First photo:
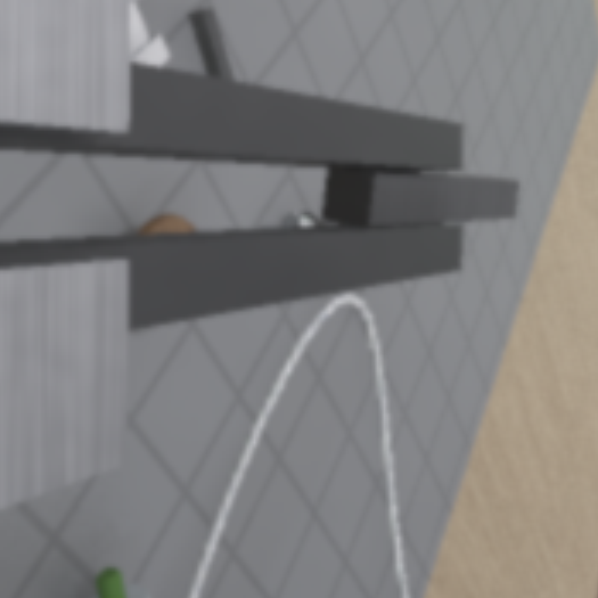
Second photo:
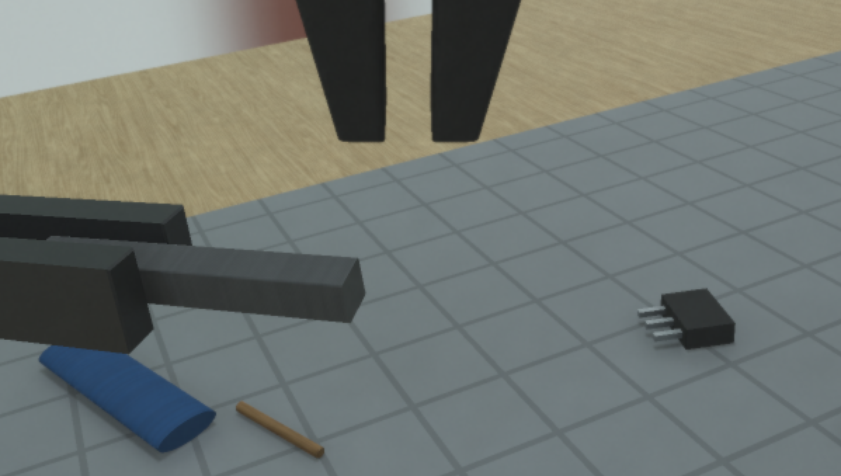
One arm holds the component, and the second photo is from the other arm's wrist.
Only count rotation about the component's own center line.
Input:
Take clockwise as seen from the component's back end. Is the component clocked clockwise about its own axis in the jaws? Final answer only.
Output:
yes
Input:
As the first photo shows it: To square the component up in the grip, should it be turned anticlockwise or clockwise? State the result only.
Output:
anticlockwise
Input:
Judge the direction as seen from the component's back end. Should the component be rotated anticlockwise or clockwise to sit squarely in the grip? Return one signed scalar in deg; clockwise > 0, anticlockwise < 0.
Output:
-7
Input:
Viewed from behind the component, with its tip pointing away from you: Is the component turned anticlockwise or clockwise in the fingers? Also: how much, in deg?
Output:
clockwise, 7°
